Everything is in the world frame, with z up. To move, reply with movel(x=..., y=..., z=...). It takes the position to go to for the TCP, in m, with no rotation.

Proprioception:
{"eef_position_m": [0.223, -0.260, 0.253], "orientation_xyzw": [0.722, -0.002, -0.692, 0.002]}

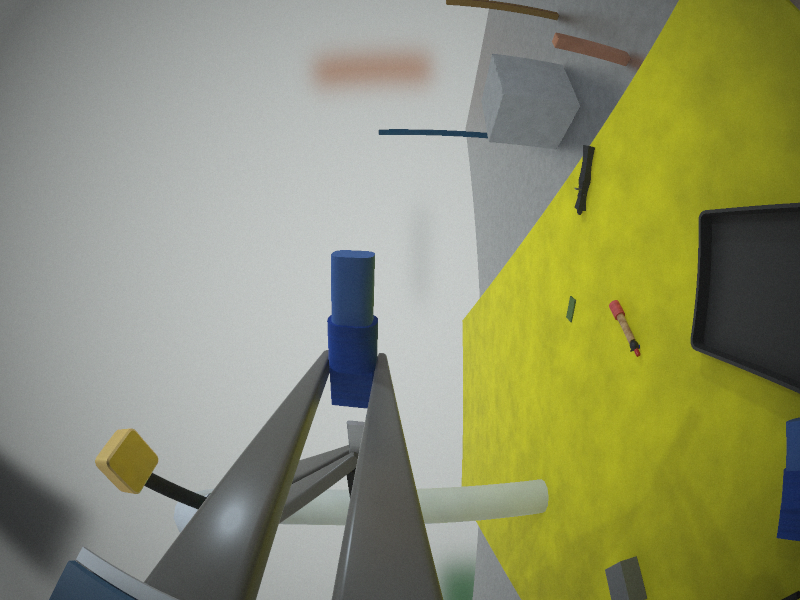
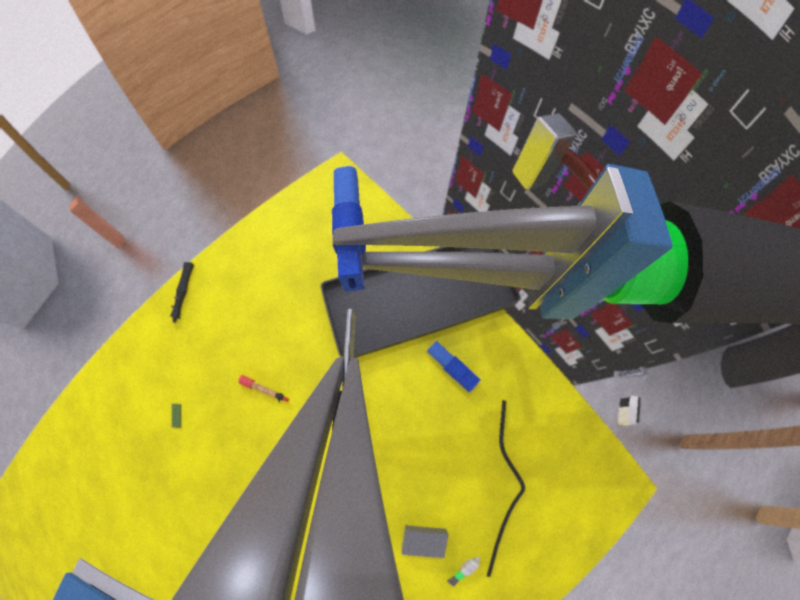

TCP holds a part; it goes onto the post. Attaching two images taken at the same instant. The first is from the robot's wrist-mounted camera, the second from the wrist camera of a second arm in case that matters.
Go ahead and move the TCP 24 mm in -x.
movel(x=0.199, y=-0.260, z=0.253)
